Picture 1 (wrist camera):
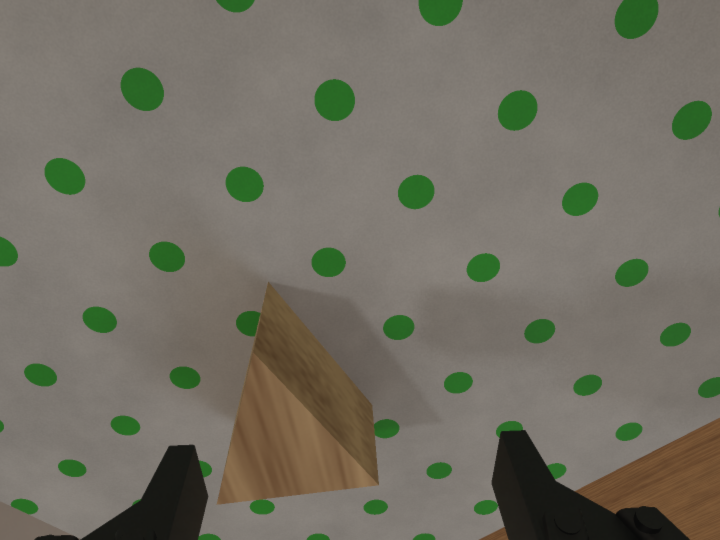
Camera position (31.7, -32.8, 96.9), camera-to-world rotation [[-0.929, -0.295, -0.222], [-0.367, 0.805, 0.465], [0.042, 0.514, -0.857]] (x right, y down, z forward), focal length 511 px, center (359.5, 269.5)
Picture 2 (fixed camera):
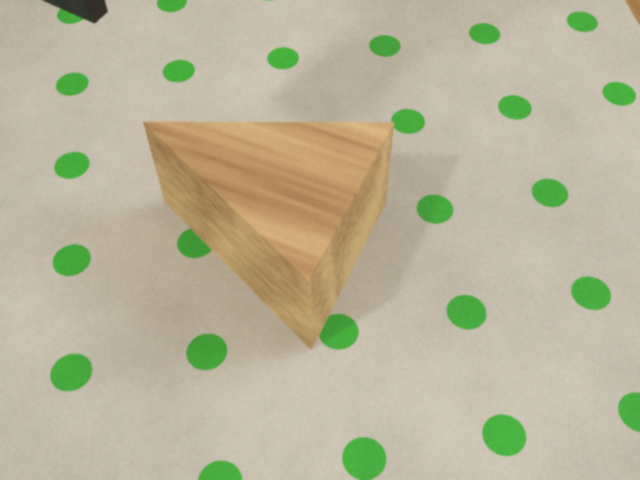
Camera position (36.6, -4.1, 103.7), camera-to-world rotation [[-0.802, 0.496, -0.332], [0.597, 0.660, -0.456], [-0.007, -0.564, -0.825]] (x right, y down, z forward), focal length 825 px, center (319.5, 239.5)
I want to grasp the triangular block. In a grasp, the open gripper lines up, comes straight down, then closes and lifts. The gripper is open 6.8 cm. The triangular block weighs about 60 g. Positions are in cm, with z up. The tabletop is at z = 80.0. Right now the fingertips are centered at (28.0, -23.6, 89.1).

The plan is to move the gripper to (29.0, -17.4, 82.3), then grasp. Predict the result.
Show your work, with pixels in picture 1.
Open fingertips: (180, 416) and (351, 409)
Their height above the table: 2.3 cm
Way in: a finger hits the triangular block at (353, 457).
Answer: A finger hits the triangular block on the way in.

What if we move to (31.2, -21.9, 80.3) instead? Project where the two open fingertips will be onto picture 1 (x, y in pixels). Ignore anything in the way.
(160, 285) and (340, 278)

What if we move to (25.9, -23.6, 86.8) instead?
(296, 417) and (539, 407)
